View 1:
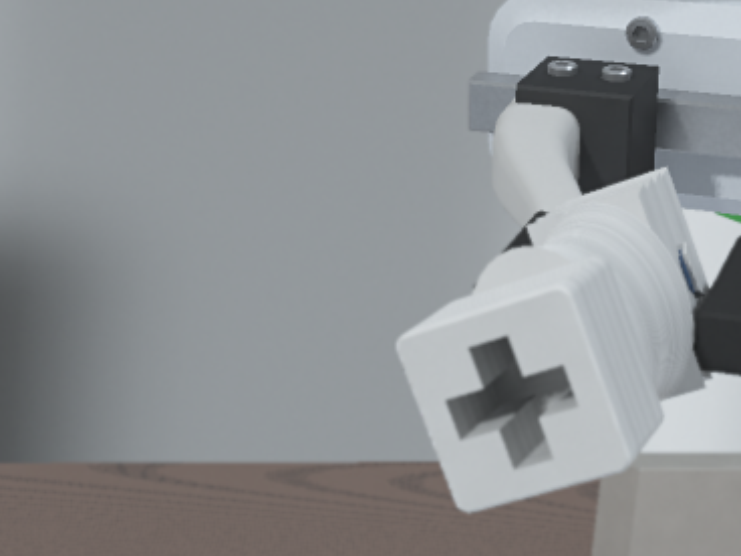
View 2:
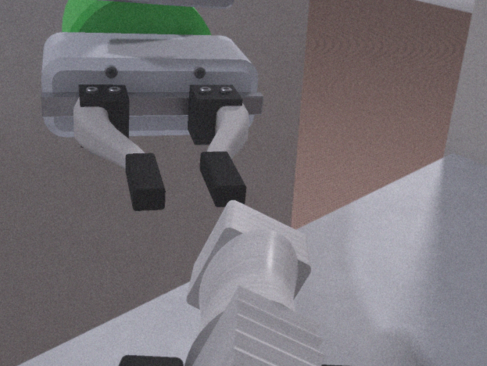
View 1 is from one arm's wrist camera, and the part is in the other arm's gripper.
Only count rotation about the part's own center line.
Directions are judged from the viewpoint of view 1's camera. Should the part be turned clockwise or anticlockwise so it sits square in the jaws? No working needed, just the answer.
clockwise
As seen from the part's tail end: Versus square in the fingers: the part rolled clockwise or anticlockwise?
clockwise
